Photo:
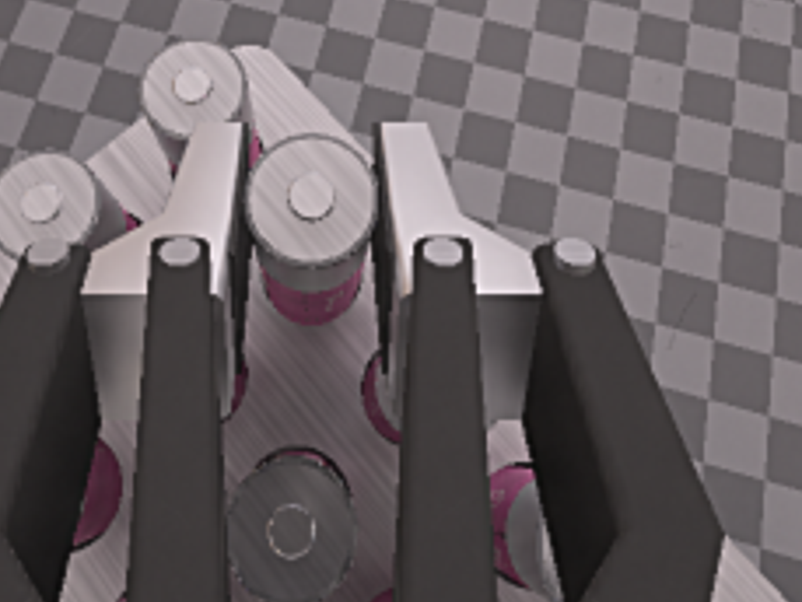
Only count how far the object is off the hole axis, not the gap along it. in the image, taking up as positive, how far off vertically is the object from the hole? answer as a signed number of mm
-1.7 mm

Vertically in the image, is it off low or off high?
Low

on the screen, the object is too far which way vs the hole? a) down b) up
a
